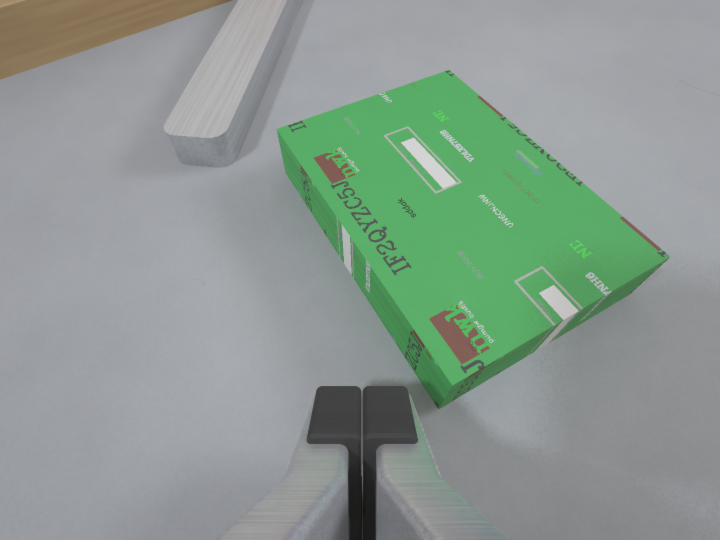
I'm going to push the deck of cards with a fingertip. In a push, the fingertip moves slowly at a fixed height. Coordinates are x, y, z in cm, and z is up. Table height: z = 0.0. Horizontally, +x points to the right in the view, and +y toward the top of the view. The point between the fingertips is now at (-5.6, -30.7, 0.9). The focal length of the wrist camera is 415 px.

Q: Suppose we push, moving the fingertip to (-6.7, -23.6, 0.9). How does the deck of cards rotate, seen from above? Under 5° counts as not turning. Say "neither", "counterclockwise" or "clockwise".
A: clockwise

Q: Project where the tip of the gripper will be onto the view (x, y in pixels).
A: (320, 179)

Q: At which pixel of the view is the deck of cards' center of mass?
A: (444, 207)
